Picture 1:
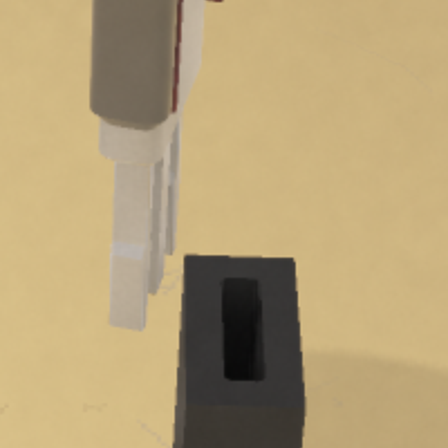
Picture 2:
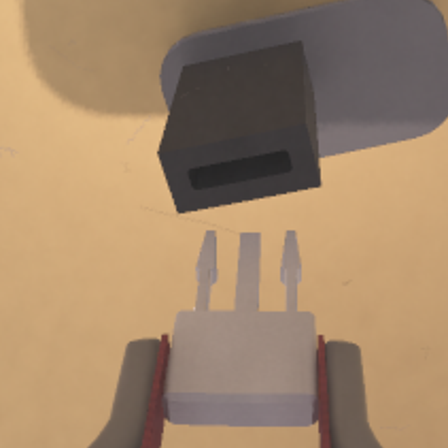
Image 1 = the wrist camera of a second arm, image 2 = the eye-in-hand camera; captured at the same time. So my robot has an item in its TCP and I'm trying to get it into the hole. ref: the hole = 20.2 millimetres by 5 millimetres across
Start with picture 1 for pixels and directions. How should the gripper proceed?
Twist the item 12.9° anticlockwise, as seen from its tail end. Move the item 1.2 cm to the right. Then guide it straight in.
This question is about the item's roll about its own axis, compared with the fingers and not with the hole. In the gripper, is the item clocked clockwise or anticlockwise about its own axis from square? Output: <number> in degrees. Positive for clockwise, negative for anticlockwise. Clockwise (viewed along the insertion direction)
0.0
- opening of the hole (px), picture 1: (242, 328)
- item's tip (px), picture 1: (142, 285)
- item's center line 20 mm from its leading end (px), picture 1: (149, 148)
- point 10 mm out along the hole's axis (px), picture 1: (248, 263)
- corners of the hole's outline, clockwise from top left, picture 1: (220, 277), (260, 278), (265, 381), (224, 380)
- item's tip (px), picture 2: (250, 239)
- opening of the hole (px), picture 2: (239, 170)
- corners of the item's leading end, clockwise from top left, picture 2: (205, 230), (295, 230), (295, 248), (206, 247)
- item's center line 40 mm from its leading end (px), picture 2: (242, 386)
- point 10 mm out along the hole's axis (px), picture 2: (237, 198)
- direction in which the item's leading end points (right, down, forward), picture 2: [0.00, -0.40, 0.92]
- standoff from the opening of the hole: 0.6 cm
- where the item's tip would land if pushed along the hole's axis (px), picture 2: (251, 223)
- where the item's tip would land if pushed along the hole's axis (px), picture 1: (141, 321)
